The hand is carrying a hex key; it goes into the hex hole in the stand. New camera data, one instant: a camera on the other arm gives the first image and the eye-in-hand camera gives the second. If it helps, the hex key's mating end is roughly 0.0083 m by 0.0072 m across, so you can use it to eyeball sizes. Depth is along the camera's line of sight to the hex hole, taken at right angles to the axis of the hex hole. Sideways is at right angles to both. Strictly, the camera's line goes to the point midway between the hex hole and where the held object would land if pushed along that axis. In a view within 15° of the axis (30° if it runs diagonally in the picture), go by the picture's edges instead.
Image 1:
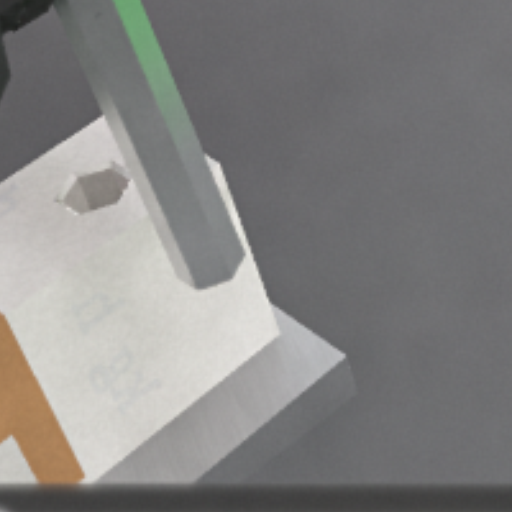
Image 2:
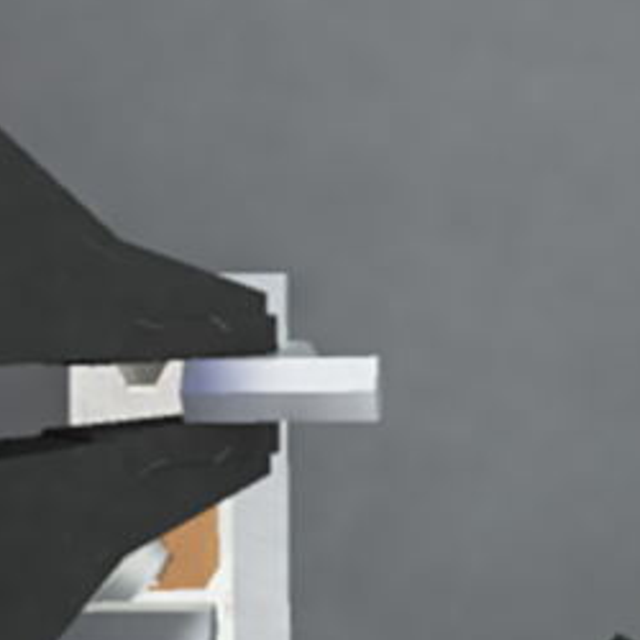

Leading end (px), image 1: (213, 269)
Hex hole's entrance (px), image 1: (94, 187)
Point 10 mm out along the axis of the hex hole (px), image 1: (68, 127)
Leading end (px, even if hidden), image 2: (297, 363)
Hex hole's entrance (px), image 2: (140, 363)
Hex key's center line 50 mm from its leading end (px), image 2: (227, 387)
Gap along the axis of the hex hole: 0.5 mm
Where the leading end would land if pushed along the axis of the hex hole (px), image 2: (297, 363)
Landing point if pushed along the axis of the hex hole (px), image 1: (214, 272)
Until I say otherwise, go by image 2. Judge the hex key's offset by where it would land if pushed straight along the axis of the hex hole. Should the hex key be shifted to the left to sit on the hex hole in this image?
Yes
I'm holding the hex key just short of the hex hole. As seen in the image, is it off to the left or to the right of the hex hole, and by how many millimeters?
To the right, 25.9 mm
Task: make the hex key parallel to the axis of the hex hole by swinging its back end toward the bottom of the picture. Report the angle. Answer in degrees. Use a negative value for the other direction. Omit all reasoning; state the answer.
0
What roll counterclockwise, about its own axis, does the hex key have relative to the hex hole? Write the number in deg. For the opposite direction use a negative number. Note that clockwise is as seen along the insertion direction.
1
